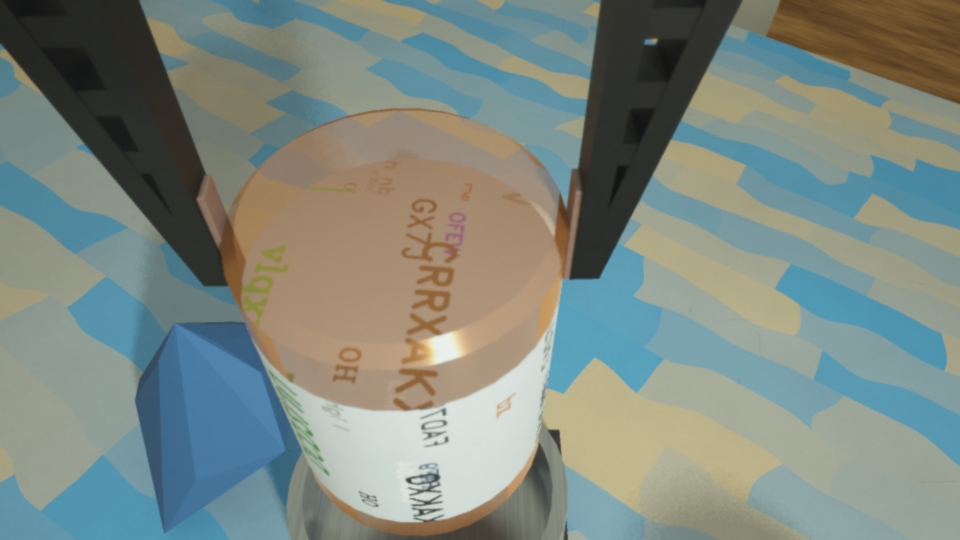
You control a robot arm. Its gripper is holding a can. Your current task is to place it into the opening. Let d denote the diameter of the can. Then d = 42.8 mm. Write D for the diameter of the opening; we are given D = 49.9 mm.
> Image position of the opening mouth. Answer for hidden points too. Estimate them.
(428, 484)
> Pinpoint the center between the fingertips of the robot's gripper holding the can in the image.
(402, 270)
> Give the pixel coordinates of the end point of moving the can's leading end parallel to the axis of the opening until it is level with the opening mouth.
(430, 478)
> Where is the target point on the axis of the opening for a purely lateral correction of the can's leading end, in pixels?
(421, 428)
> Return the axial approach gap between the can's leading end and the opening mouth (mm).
19.3 mm
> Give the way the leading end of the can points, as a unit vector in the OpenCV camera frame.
[0.00, 0.62, 0.78]
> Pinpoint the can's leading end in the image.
(423, 422)
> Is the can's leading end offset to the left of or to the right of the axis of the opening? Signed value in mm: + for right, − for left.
0.6
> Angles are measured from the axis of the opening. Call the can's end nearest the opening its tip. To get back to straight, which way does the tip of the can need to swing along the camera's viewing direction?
Toward the camera
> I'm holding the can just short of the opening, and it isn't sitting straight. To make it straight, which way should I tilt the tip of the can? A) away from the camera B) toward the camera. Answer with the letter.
B
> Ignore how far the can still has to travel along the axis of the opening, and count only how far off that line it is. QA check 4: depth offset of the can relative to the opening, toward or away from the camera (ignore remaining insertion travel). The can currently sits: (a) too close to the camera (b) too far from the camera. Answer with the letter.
b
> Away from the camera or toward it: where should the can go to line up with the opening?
Toward it
